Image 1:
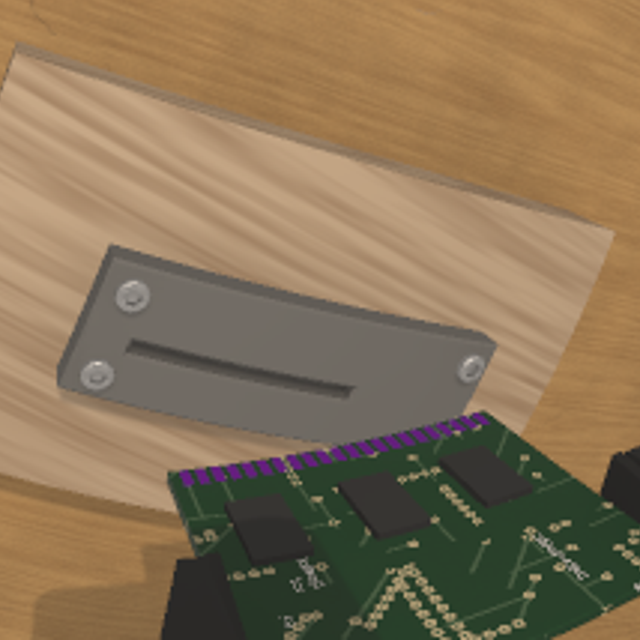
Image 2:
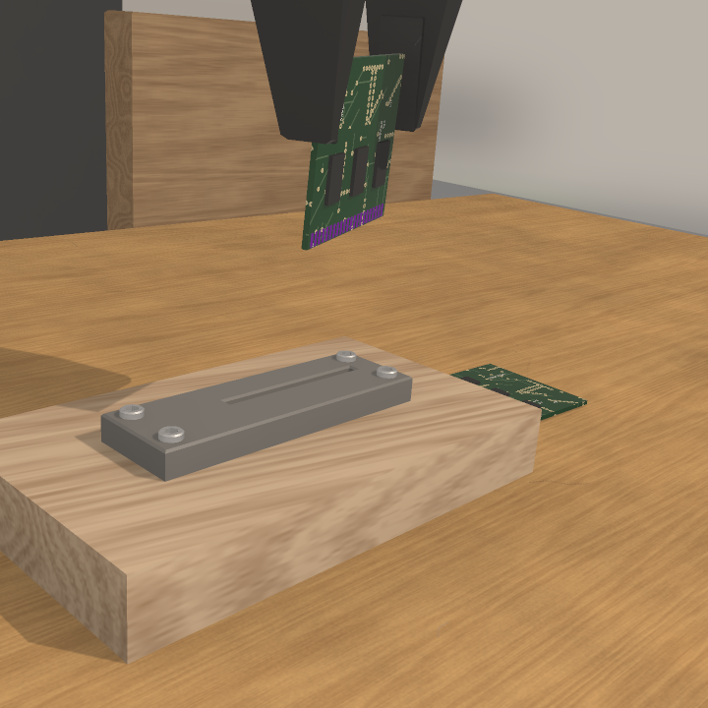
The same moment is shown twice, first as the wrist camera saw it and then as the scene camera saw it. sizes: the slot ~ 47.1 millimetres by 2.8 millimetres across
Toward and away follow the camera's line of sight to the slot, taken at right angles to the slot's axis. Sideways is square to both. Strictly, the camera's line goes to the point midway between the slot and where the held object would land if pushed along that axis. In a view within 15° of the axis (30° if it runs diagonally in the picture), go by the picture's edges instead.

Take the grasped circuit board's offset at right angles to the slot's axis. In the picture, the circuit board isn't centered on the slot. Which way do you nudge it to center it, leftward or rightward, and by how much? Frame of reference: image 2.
Leftward, 11.5 mm
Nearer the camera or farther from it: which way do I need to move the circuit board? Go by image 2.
Farther from it.
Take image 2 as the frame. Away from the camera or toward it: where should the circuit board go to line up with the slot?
Away from it
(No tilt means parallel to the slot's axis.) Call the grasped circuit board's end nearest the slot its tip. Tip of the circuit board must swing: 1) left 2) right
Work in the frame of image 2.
2
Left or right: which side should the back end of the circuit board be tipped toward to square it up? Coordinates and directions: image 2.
Left
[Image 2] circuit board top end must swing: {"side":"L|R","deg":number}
{"side":"L","deg":3}
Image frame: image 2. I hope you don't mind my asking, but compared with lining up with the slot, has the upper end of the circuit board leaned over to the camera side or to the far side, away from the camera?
Camera side
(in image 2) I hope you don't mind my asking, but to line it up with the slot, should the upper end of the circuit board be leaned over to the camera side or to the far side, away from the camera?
Far side
